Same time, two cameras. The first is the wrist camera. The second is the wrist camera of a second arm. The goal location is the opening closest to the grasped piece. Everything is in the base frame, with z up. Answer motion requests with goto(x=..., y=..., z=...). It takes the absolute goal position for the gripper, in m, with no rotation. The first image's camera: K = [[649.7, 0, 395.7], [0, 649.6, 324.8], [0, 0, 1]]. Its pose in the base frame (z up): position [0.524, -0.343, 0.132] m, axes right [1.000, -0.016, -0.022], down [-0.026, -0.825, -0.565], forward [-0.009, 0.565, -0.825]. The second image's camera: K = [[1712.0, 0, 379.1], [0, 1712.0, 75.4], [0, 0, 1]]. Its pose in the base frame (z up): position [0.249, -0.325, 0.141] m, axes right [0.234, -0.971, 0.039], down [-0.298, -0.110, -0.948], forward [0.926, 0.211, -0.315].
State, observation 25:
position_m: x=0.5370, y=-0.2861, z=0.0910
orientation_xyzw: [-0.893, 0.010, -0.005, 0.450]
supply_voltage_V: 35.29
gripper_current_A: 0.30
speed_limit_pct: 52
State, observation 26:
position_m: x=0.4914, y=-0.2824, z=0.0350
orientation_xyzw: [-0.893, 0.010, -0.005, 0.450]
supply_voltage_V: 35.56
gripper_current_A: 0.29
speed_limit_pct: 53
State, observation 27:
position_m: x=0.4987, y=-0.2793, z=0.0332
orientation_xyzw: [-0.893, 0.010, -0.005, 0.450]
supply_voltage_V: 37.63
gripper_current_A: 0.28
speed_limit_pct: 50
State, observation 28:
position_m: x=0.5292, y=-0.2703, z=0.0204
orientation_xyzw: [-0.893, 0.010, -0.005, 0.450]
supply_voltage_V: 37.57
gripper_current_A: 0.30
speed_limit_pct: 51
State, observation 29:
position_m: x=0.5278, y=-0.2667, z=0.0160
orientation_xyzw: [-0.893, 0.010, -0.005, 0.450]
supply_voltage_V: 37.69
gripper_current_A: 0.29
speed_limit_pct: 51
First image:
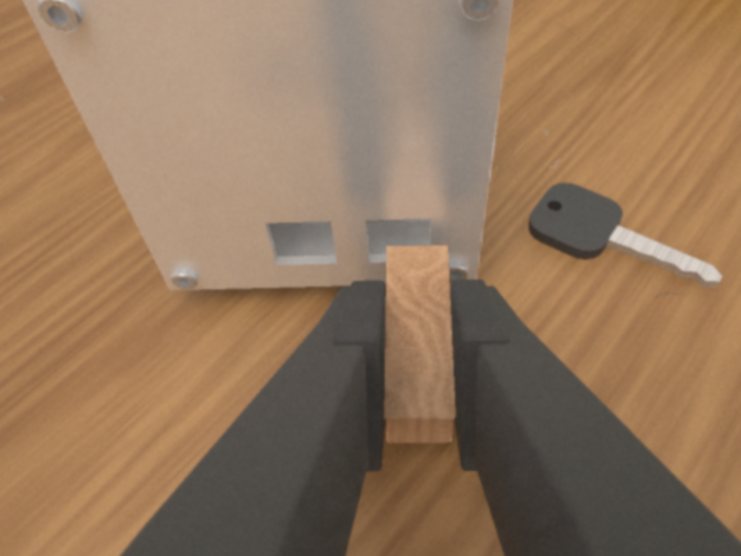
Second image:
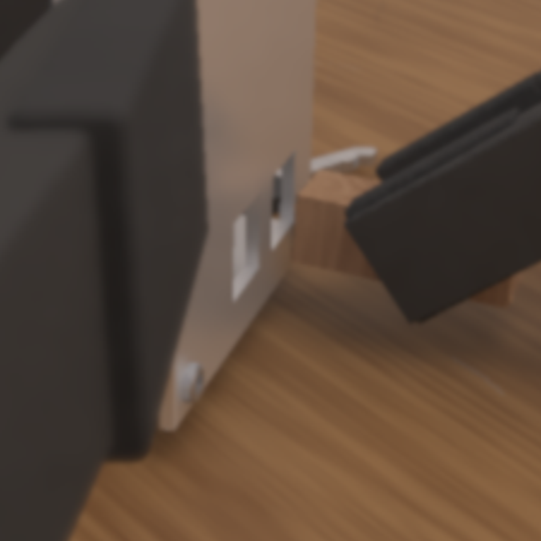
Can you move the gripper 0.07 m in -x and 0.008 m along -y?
goto(x=0.4578, y=-0.2747, z=0.0160)
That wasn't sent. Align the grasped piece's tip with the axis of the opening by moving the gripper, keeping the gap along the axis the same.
goto(x=0.5238, y=-0.2667, z=0.0201)
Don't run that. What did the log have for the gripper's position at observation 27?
x=0.4987, y=-0.2793, z=0.0332
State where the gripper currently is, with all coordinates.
x=0.5278, y=-0.2667, z=0.0160
